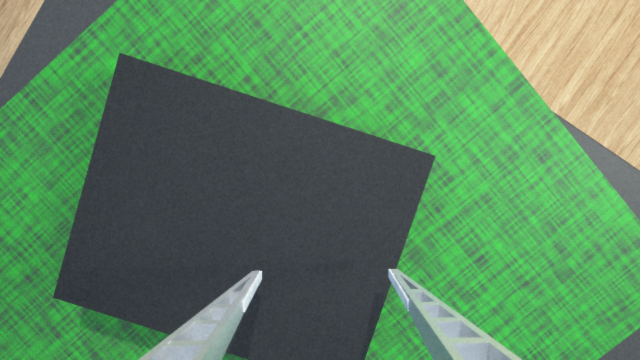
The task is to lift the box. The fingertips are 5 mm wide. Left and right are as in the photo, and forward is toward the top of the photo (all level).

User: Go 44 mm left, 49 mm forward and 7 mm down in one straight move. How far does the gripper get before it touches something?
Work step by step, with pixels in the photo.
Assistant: Path of the gripper's tip: (325, 274) to (244, 181)
Height above the table: 49 mm to 41 mm
Nothing is in the way.
Answer: All the way
